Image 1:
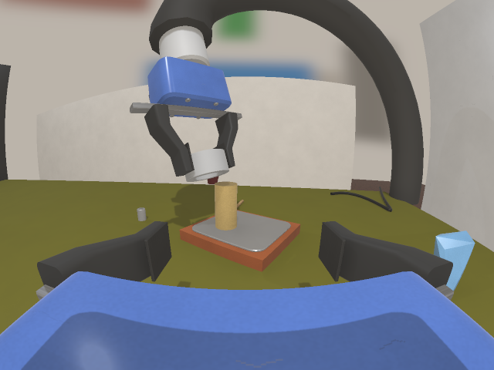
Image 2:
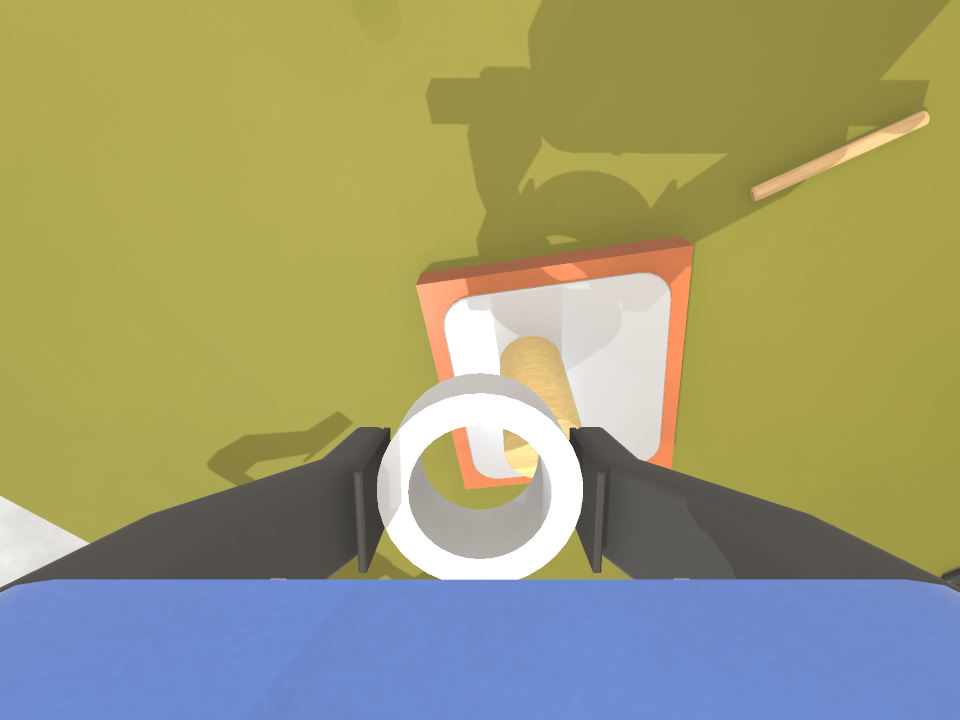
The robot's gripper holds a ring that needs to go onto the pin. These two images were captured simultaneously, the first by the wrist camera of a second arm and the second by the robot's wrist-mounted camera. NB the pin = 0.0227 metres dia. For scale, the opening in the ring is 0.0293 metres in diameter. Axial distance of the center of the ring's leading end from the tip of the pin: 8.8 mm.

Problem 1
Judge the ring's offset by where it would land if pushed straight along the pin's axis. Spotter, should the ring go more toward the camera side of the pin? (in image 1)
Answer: No
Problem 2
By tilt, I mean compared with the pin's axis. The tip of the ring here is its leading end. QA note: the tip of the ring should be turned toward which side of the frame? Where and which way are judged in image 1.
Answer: Left
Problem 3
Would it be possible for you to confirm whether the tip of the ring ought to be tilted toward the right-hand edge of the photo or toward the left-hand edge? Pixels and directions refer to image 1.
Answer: It ought to be tilted toward the left-hand edge.
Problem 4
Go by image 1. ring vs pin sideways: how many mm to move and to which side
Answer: 17.4 mm, right
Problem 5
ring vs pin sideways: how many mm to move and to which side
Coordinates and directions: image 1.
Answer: 17.4 mm, right
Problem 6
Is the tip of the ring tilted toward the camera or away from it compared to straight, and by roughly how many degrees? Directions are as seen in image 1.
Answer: Toward the camera, 16.8°
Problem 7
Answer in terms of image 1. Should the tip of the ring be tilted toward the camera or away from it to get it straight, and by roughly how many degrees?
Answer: Away from the camera, 16.8°
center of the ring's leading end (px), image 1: (207, 176)
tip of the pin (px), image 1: (225, 183)
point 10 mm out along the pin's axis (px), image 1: (225, 173)
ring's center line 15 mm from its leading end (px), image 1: (204, 161)
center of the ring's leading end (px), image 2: (479, 455)
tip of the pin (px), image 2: (545, 449)
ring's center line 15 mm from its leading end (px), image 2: (479, 481)
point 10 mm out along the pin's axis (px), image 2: (549, 476)
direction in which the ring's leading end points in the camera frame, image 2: [0.00, -0.17, 0.99]
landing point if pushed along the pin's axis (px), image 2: (480, 432)
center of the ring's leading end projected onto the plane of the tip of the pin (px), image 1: (208, 185)
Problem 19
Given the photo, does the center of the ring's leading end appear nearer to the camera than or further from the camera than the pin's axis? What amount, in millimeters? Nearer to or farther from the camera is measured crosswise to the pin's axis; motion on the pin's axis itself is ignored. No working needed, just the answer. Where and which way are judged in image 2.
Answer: nearer, 7.8 mm
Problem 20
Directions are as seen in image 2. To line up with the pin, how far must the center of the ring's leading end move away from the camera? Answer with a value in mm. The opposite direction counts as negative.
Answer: 7.8
